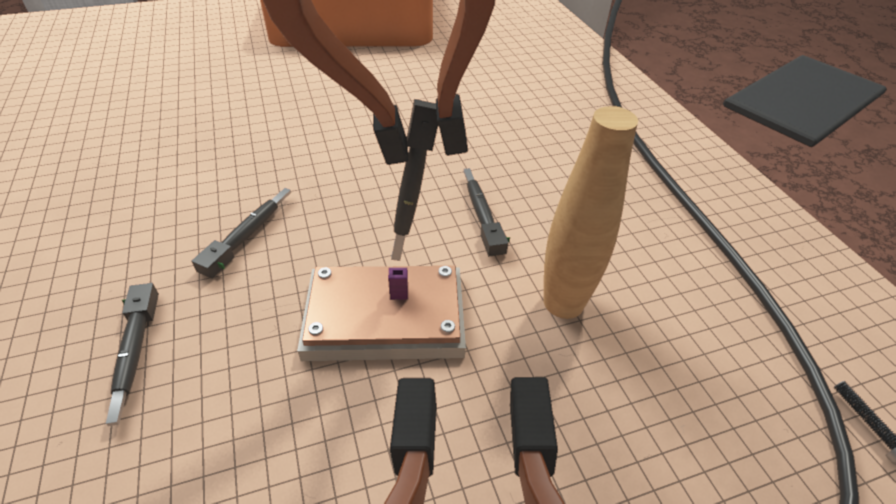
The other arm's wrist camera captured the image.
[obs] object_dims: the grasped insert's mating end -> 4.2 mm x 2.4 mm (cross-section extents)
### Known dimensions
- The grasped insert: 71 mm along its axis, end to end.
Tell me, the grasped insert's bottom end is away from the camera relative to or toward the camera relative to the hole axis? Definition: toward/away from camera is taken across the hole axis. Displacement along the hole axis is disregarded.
Away

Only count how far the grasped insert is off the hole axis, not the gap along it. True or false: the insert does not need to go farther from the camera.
True

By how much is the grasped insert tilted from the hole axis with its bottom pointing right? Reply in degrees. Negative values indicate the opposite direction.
-13

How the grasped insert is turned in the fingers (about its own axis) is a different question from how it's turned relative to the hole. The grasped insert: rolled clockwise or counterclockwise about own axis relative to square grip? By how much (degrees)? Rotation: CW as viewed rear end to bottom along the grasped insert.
Unclear from this view: probably between 10 deg clockwise and 24 deg counterclockwise. I'd look again from closer, or from another side.

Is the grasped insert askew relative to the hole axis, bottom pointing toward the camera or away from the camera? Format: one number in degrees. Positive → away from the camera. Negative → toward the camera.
-15

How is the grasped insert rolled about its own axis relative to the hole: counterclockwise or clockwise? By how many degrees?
Can't tell exactly from this view: probably between 24 deg clockwise and 11 deg counterclockwise. I'd look again from closer, or from another side.

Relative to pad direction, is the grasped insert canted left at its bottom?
Yes
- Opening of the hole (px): (397, 272)
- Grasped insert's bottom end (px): (395, 259)
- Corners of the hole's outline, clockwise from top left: (392, 270), (403, 270), (403, 274), (392, 275)
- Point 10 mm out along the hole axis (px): (396, 257)
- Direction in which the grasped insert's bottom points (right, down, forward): [-0.22, 0.85, 0.48]
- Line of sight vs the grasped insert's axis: 59 deg
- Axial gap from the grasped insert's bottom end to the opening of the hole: 6.5 mm
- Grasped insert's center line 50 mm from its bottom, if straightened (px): (389, 169)
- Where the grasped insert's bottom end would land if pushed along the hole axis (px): (396, 268)
